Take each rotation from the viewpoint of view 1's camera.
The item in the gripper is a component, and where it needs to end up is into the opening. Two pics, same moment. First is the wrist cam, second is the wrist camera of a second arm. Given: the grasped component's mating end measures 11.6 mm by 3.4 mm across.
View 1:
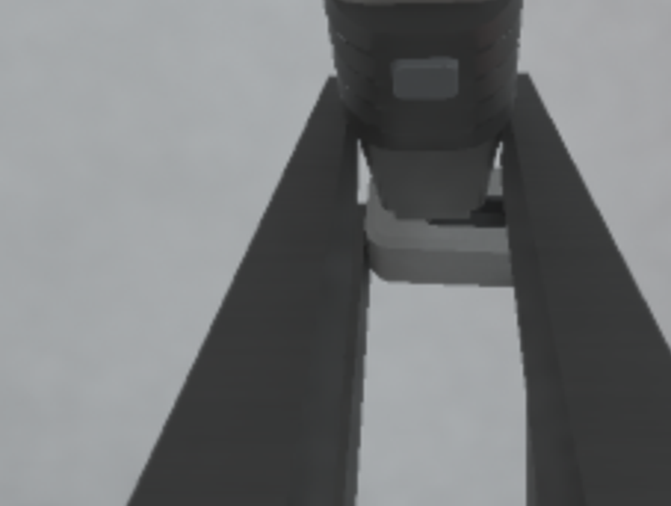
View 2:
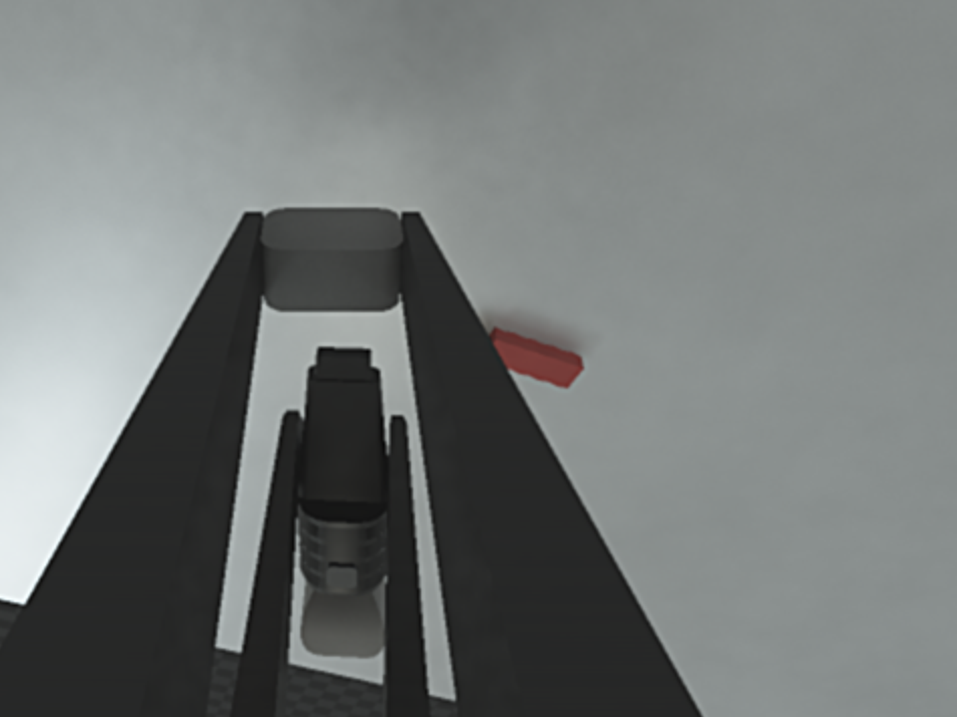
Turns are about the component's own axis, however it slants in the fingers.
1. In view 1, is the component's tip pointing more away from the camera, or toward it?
Away
